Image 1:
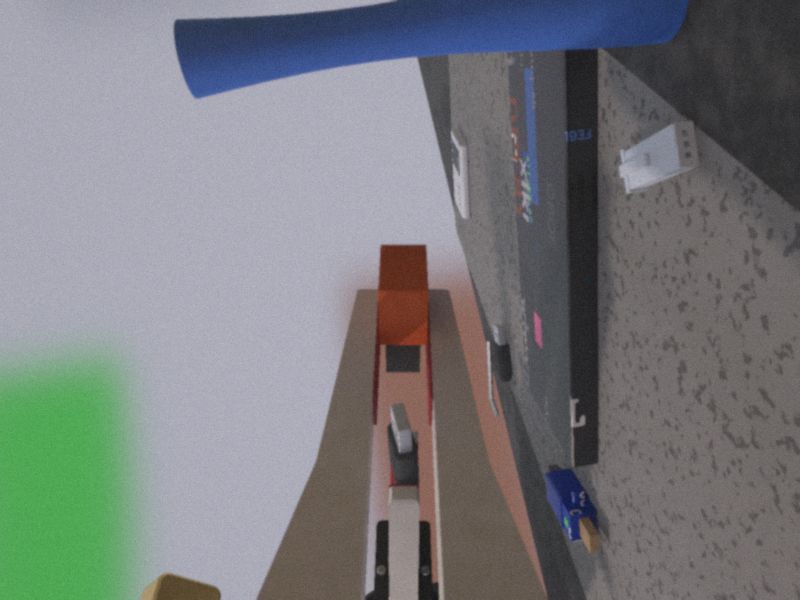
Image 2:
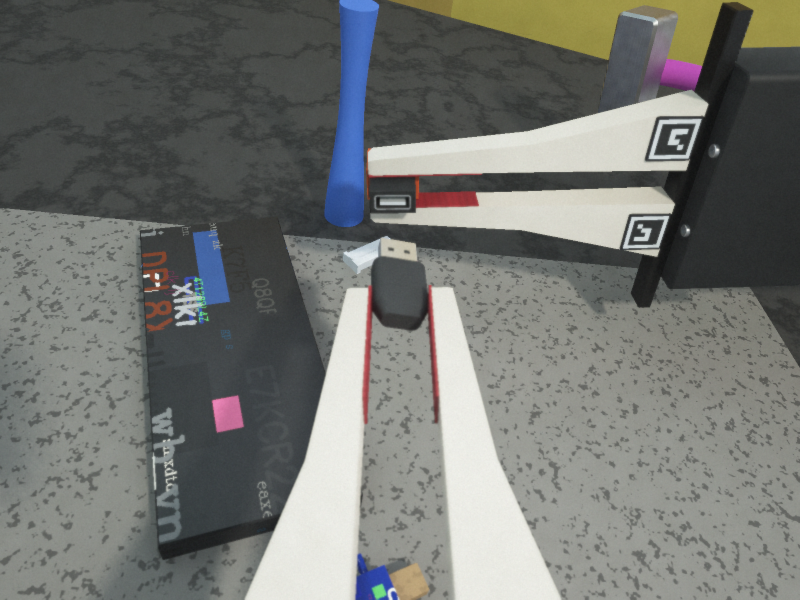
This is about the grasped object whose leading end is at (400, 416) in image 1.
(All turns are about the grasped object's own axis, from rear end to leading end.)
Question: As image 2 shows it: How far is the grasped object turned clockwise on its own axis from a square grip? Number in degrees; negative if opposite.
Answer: 14

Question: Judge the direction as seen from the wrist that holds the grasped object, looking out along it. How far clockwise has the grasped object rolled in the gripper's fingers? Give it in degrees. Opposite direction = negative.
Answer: 14

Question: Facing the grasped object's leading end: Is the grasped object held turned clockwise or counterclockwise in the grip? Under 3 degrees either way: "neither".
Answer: Counterclockwise

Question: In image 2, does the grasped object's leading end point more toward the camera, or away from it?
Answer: Away

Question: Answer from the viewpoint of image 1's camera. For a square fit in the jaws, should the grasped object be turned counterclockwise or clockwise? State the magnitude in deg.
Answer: 14 degrees clockwise
